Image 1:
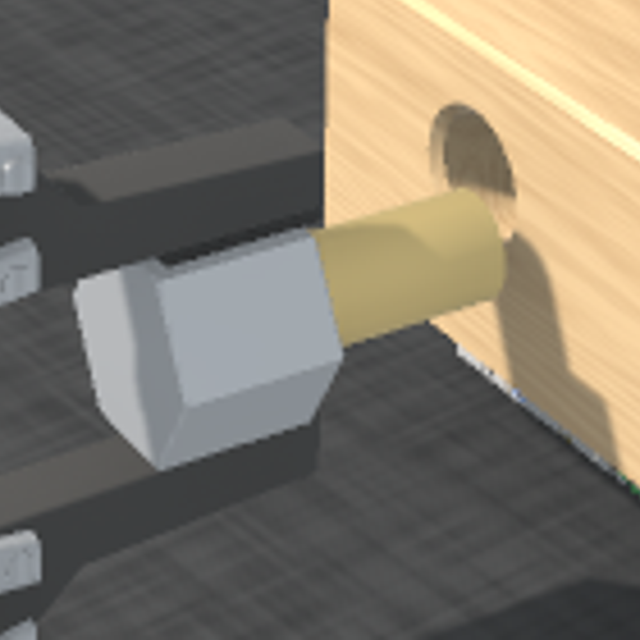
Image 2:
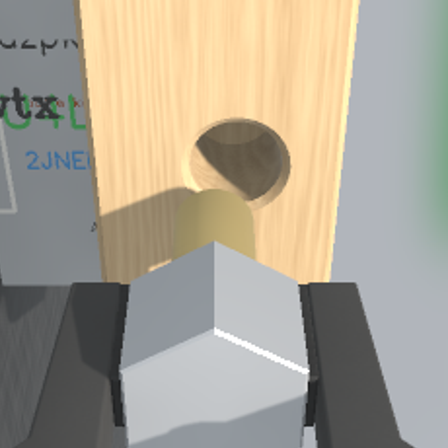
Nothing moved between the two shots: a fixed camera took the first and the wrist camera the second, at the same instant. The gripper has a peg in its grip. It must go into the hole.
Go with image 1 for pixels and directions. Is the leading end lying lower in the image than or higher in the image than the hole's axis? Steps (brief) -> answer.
Leading end at [473, 244], hole at [471, 178]
Gap along the axis ≈ 6.2 mm
Pushed straight in, it lands at [508, 233]
Its miss has a component of 63.8 px down in the image
Scale that way ≈ 6.93 px/mm
Offset = 63.8 / 6.93 = 9.2 mm
So: lower
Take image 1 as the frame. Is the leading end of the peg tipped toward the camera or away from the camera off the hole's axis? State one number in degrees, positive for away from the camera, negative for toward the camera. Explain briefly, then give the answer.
If it were straight, the peg would be seen about 59° from end-on
It's seen about 61° from end-on
Its back end leans 61 - 59 = 2° away from the camera, so its leading end points toward the camera
So: -2
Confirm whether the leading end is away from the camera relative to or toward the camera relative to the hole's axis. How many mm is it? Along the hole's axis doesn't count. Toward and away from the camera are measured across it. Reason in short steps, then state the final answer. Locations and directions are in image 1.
Image 1: leading end at [473, 244], hole at [471, 178]
Image 2: leading end at [214, 223], hole at [235, 167]
Let g be the gap along the axis, d the offset away from image 1's camera, and s the offset downward in image 1
s ≈ 9.2 mm
In image 1 it looks 2.5 mm out along the axis: 0.86 g + 0.52 d - 0.01 s = 2.5
In image 2 it looks 11.3 mm out along the axis: 0.51 g - 0.73 d + 0.46 s = 11.3
Solving: g = 6.2 mm, d = -5.3 mm
So: 5.3 mm toward
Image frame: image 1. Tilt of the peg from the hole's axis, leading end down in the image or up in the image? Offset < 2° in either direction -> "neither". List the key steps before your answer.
Leading end at [473, 244]
50 mm back along its center line: [168, 336]
If it were straight, that would be at [174, 342]
The difference has a component of 7.7 px up in the image
At about 7.44 px/mm, that's 7.7 / 7.44 = 1.0 mm
Its back end leans asin(1.0 / 50) = 1° that way, so its leading end points down in the image
So: neither
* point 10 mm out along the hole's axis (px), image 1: [415, 195]
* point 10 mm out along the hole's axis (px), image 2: [236, 193]
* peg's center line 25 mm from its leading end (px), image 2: [214, 295]
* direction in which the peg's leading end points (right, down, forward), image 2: [0.00, -0.63, 0.78]
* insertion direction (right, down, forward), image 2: [0.00, -0.65, 0.76]
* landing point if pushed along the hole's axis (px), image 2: [214, 207]
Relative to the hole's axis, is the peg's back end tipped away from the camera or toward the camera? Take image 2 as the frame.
toward
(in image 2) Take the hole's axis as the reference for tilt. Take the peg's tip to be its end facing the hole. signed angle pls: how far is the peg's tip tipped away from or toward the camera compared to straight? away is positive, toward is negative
+2°
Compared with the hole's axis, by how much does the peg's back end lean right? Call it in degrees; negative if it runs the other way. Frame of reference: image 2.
0
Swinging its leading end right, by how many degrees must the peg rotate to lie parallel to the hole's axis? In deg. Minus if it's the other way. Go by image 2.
0
